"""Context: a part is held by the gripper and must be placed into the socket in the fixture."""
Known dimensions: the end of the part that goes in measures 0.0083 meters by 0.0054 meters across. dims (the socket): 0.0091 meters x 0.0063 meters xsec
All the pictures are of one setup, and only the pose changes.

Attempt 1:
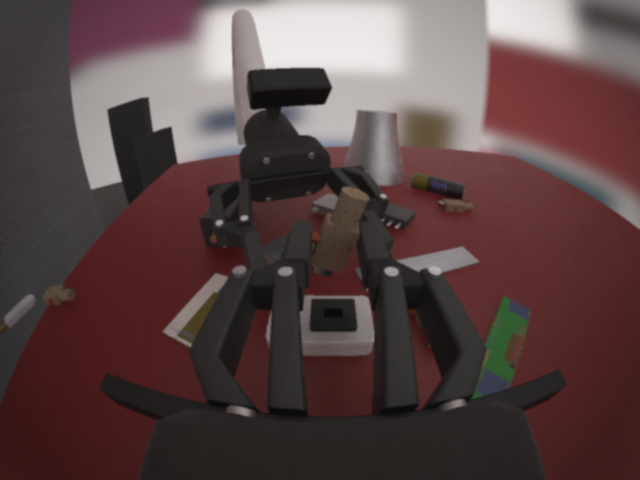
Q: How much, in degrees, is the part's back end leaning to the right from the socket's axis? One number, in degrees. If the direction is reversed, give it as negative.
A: 17.3

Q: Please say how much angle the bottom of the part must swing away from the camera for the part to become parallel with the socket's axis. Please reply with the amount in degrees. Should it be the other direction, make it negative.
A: -5.7

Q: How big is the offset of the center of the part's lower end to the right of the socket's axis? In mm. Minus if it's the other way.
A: -5.7

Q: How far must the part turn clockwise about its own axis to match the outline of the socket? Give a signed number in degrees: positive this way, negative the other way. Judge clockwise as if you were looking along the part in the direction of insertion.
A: -2.6

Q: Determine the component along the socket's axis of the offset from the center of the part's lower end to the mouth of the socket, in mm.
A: 18.2

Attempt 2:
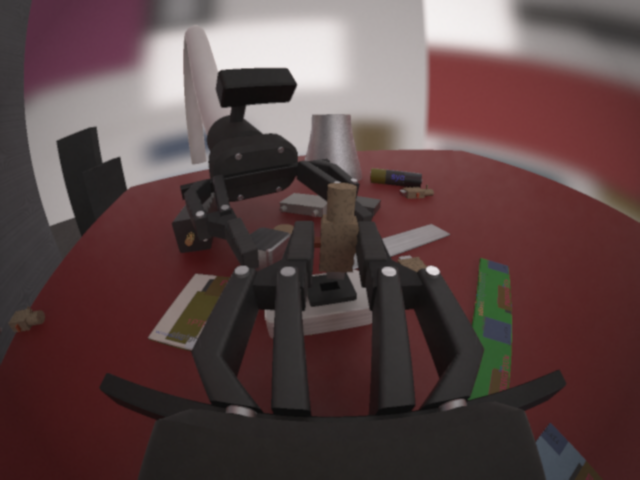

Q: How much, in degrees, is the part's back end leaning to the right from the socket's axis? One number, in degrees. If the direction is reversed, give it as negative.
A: 3.3

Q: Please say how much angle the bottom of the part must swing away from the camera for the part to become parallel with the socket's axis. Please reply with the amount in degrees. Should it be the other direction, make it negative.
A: -0.5

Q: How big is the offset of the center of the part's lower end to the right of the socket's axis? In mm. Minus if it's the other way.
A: 2.6

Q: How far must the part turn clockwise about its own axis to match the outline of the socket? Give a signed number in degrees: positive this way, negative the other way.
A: -12.3

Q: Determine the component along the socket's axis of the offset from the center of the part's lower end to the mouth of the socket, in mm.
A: 6.7

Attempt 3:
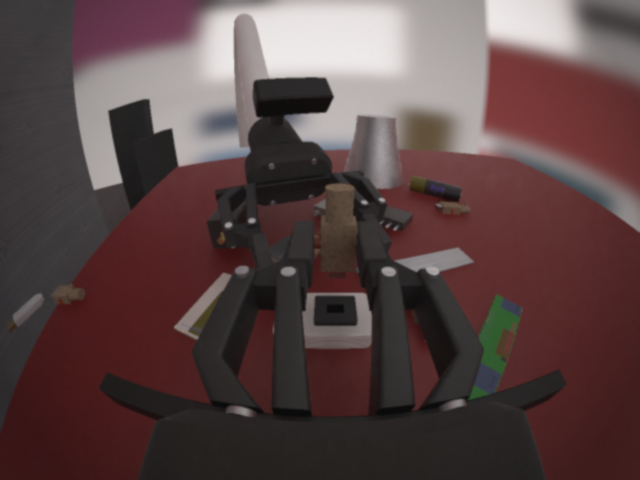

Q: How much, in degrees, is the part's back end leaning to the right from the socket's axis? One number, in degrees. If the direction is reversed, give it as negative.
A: 0.0

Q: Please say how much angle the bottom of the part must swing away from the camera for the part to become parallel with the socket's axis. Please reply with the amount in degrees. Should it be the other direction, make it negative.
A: 0.0

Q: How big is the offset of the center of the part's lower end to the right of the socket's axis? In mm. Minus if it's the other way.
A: 0.0

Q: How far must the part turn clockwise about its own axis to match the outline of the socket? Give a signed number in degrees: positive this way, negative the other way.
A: 0.0

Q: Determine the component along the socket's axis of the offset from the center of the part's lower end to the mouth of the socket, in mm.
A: 23.8

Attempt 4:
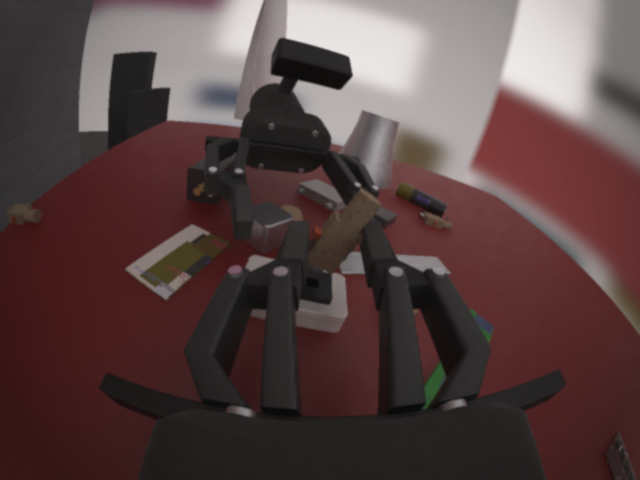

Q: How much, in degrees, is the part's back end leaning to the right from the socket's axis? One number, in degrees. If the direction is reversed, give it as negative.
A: 18.8

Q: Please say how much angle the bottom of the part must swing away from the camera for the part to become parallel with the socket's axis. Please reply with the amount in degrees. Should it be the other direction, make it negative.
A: 3.6

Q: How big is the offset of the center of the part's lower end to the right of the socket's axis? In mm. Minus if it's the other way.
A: -0.8

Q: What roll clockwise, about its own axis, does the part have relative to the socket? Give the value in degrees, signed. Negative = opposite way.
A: -0.1

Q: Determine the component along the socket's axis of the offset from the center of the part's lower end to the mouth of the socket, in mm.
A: 6.9

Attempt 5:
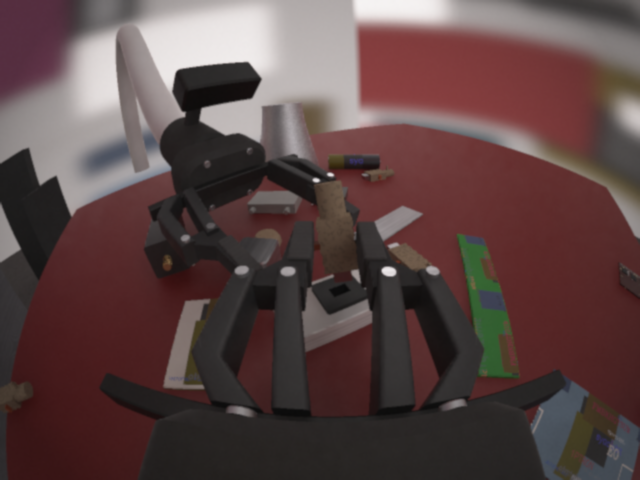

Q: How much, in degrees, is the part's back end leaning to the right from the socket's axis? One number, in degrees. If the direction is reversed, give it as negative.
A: -8.7

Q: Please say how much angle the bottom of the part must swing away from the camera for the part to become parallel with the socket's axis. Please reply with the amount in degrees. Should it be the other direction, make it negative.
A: 16.0

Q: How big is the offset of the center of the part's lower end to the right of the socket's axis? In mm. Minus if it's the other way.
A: 1.9

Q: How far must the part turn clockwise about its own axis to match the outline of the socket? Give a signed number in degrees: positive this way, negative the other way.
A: -27.1

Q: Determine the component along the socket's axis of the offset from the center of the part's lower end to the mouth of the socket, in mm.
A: 10.3

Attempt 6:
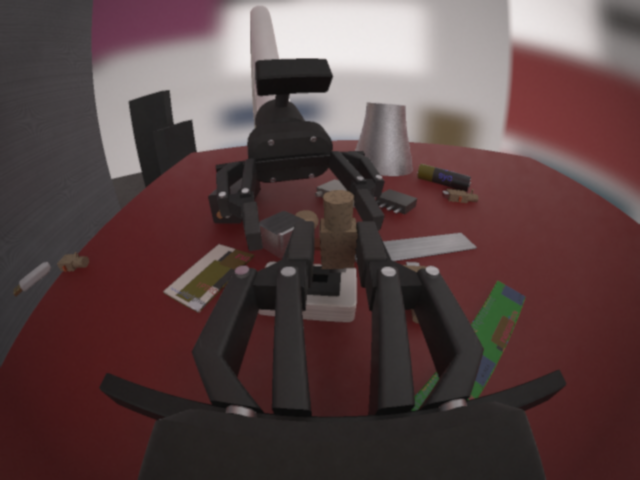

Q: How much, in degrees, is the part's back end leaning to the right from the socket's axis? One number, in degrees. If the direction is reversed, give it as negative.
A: -1.4

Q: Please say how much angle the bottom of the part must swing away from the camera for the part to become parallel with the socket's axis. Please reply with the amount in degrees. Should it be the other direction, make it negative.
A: -13.8

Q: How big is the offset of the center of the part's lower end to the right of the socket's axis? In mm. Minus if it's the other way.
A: 9.5

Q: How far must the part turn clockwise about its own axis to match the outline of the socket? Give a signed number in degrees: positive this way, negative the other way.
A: 4.7

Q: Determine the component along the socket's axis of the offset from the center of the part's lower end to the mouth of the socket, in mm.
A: 8.3

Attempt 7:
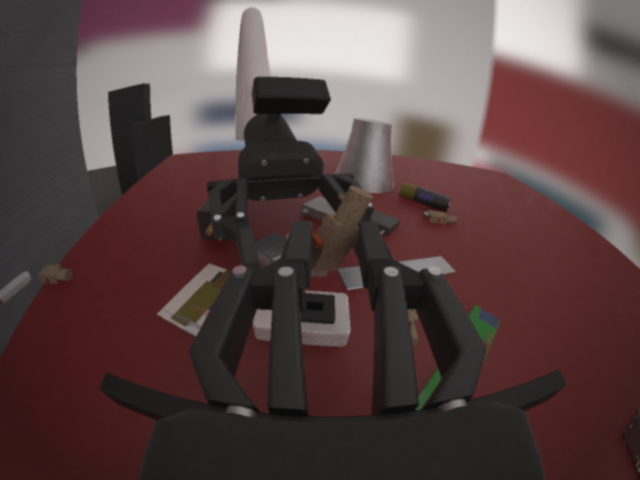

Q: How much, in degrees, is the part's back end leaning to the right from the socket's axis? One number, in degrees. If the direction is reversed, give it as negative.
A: 20.0

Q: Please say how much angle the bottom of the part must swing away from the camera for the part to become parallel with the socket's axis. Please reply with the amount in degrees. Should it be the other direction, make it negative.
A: 3.7

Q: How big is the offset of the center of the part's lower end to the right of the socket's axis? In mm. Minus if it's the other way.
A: -1.0

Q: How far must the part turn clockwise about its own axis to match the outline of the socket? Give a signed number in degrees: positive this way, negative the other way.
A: 29.6

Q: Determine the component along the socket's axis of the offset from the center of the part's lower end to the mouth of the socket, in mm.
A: 28.0
